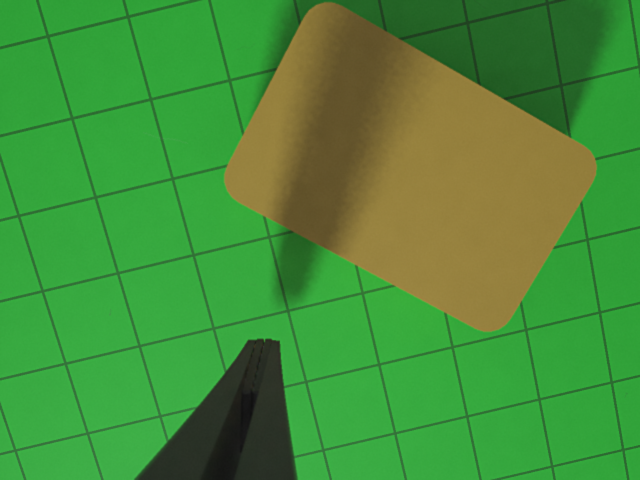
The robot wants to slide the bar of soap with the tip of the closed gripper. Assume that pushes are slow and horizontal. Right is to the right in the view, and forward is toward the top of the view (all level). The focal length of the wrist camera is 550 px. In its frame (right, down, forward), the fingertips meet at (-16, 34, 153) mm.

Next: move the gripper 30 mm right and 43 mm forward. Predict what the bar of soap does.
It slides along with almost no turn.
